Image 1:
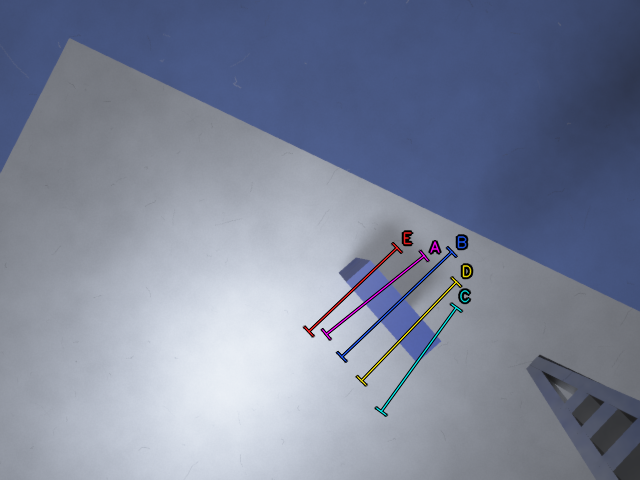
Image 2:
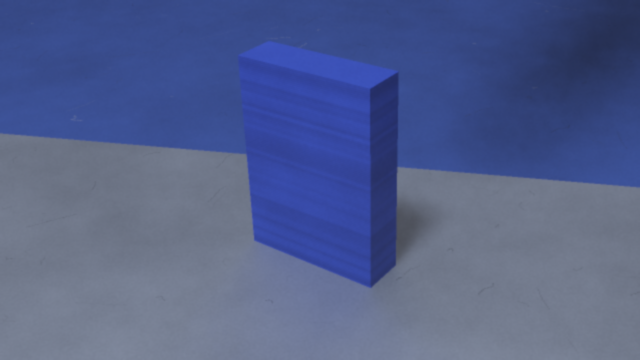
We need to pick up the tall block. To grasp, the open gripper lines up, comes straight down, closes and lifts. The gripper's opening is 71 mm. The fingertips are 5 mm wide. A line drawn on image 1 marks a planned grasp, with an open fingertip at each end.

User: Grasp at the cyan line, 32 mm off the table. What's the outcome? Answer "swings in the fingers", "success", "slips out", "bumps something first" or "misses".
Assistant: misses
